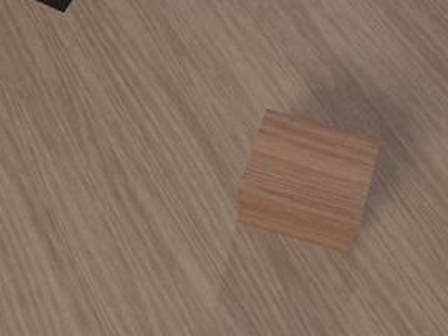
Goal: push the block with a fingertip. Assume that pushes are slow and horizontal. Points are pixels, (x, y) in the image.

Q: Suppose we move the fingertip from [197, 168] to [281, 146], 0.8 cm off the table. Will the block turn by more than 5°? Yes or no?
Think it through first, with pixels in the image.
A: In the image, it goes mostly right.
The center of mass is at [306, 181]. Projected to the push's height, it's at [305, 188].
The push's line passes above the center of mass.
Pushing right, above the center of mass, turns it clockwise.
Answer: Yes
